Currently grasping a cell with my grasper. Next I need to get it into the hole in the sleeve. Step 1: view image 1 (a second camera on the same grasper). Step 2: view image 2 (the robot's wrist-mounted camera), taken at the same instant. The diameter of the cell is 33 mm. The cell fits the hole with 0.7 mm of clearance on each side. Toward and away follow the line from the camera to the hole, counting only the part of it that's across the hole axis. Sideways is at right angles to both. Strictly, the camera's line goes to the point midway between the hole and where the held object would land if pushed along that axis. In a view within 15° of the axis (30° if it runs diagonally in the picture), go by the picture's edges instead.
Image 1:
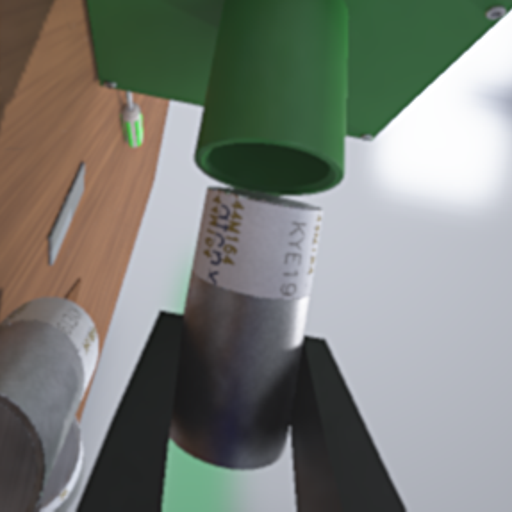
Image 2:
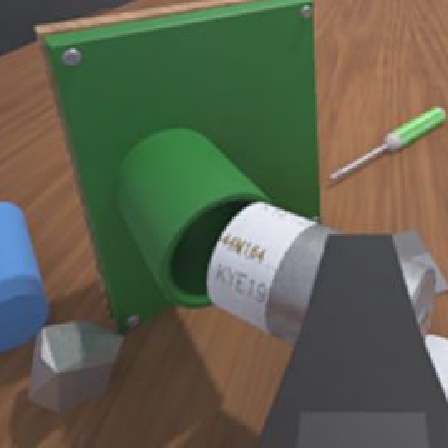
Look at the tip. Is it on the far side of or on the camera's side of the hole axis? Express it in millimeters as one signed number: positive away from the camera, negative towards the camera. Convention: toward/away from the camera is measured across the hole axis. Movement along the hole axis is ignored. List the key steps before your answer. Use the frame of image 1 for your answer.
Image 1: tip at (264,196), hole at (267,171)
Image 2: tip at (244,253), hole at (224,250)
Let g be the gap along the axis, d the offset away from image 1's camera, and s the offset to the right in image 1
s ≈ 0.0 mm
In image 1 it looks 7.2 mm out along the axis: 0.93 g + 0.36 d = 7.2
In image 2 it looks 4.1 mm across the axis (right is positive): 0.99 d + 0.17 s = 4.1
Solving: g = 6.1 mm, d = 4.1 mm
Answer: 4.1
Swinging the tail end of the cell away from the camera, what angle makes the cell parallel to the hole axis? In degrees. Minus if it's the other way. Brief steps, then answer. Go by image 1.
If it were straight, the cell would be seen about 72° from end-on
It's seen about 94° from end-on
Its tail end leans 94 - 72 = 22° away from the camera, so its tip points towards the camera
Answer: -22
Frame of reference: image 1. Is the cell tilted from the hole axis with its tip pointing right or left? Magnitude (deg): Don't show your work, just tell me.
4 degrees right
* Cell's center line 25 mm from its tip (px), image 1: (248,288)
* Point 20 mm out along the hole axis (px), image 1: (259,243)
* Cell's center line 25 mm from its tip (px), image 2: (306,281)
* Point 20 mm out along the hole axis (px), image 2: (253,288)
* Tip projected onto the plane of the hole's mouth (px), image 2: (236,242)
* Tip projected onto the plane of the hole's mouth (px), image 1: (266,176)
